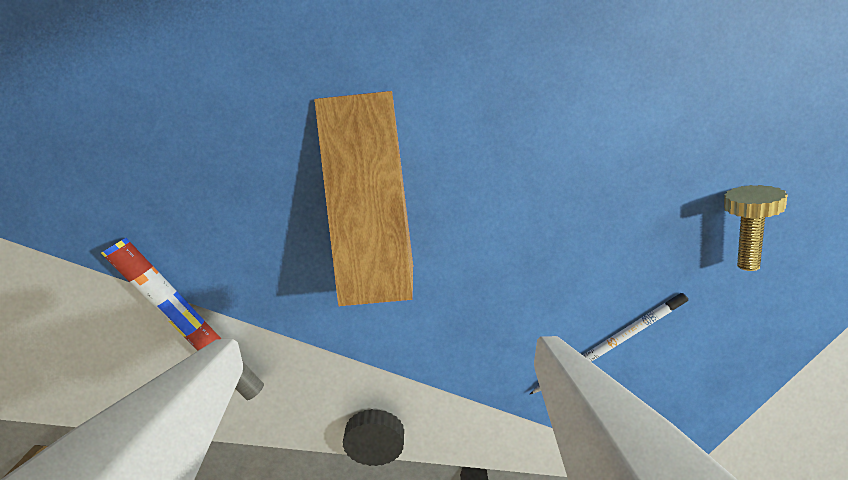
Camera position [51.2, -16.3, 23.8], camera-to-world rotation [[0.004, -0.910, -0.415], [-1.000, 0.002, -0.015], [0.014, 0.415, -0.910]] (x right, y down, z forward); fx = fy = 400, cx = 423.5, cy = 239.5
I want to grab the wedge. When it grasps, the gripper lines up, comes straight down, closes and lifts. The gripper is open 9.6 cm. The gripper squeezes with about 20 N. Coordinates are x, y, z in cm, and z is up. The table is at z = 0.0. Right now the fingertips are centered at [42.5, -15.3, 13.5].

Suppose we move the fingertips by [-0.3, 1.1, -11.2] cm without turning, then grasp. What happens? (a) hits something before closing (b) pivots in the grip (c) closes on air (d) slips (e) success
e

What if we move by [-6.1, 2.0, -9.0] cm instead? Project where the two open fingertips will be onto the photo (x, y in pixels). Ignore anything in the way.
[287, 332] and [449, 331]

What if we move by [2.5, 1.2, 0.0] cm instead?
[184, 287] and [505, 285]

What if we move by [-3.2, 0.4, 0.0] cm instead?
[246, 425] and [514, 421]

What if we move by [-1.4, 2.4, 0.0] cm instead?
[176, 386] and [460, 383]

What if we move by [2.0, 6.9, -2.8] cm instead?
[70, 258] and [334, 257]

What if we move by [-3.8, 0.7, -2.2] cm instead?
[260, 392] and [492, 389]

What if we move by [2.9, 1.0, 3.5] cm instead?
[102, 357] and [549, 353]

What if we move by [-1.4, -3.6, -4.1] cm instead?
[368, 315] and [588, 313]
